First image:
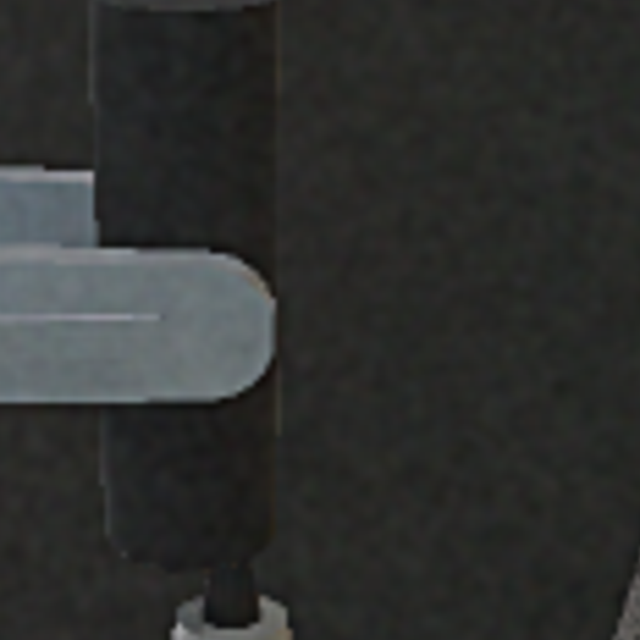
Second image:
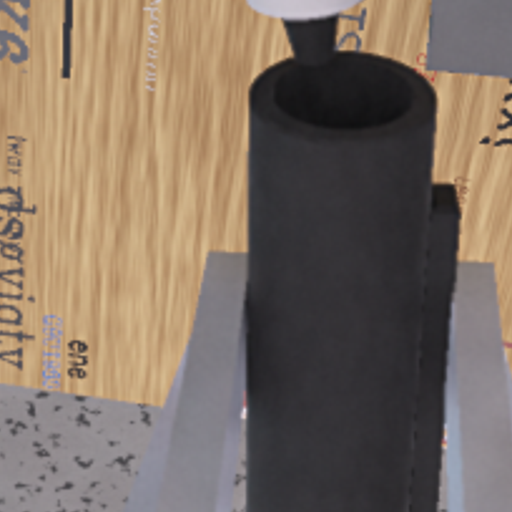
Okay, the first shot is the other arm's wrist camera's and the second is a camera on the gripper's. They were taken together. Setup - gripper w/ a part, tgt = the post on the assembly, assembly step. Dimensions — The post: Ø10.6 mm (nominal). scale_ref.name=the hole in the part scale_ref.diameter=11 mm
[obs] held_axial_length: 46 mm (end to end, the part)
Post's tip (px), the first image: (231, 556)
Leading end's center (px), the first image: (190, 529)
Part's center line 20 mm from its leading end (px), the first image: (188, 315)
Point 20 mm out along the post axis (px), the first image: (231, 331)
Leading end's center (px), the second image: (343, 93)
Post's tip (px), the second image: (314, 55)
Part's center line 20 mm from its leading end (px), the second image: (335, 304)
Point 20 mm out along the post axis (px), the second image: (336, 265)
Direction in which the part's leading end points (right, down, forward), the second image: [0.06, -0.86, -0.50]
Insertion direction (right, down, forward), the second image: [-0.06, -0.86, -0.50]
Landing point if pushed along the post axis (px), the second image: (341, 75)
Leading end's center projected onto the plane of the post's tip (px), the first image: (190, 545)

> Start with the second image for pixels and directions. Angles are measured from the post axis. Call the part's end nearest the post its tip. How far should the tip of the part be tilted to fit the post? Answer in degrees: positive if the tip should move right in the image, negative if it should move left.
-7°

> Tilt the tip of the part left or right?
Left

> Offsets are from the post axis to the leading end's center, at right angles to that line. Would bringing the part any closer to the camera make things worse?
Yes

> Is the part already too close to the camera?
Yes

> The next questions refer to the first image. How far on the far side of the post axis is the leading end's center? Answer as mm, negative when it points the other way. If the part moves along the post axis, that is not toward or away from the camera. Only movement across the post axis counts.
2

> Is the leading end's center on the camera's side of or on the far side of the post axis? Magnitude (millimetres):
2 mm to the far side
